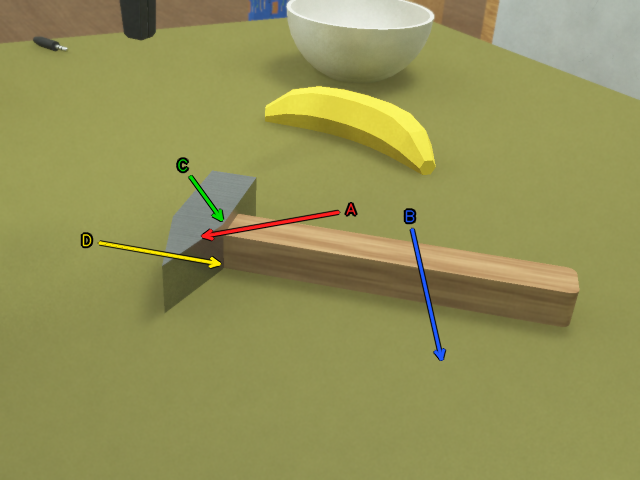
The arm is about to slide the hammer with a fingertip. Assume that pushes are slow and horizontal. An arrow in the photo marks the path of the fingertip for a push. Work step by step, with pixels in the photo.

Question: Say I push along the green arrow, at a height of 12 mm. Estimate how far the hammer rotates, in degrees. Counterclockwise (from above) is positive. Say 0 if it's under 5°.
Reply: Center of mass: [227, 231]
Path: [190, 177] to [221, 219]
Looking along the push, its line passes 1 mm left of the center of mass.
The fingertip meets that side 52° from head-on, so it slides along it, and the force ends up left of the center of mass.
That turns it clockwise.
Answer: -14
